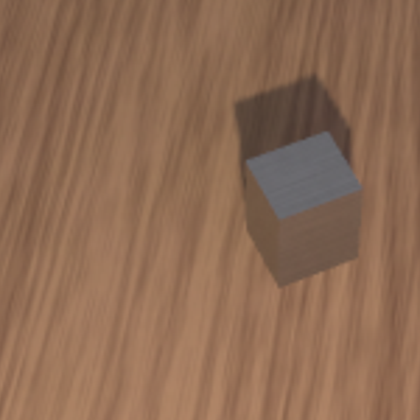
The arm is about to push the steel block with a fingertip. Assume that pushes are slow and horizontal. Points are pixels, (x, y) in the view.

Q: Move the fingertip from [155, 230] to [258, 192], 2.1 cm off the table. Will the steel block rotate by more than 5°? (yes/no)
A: yes
